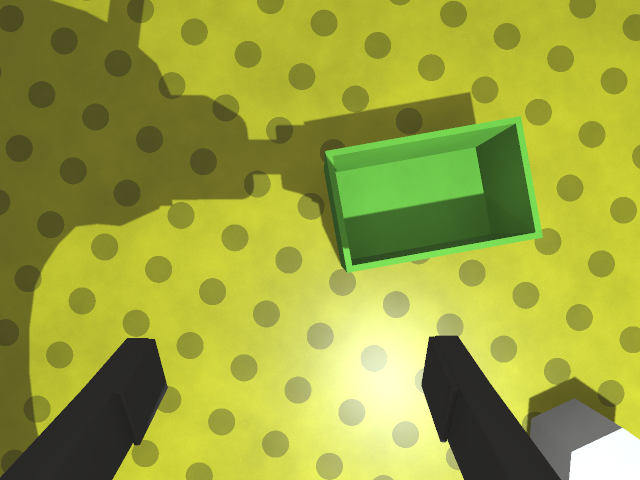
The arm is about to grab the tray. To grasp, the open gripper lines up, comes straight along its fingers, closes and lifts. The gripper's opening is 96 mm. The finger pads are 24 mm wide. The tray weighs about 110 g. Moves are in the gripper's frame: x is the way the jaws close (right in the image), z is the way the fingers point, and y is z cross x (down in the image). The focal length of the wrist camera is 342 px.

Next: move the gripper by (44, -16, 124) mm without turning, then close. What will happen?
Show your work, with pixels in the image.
Open fingertips: (298, 207) and (440, 206)
Their height above the table: 45 mm
Way in: clear.
The fingers overlap it by 20 mm from their tips.
Width at the pads: 7 mm
Once gripped, the pads press on it head-on.
Weight: about 110 g
Center of mass: (418, 200)
The pads can hold that.
Answer: It's held firmly, and lifts cleanly.
